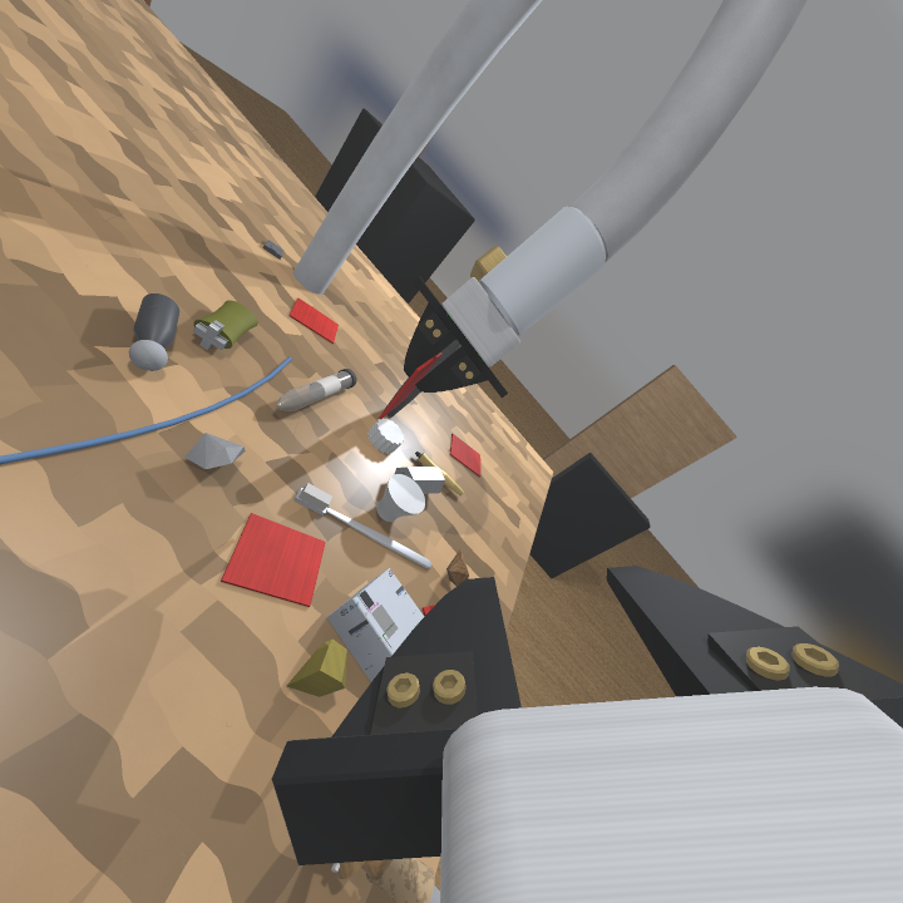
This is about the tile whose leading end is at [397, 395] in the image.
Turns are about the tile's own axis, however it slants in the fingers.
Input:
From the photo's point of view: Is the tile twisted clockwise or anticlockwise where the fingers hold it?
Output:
anticlockwise
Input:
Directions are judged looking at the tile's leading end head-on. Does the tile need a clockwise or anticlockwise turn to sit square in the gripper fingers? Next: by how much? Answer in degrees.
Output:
11 deg clockwise
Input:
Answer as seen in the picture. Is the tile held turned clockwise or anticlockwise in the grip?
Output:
anticlockwise
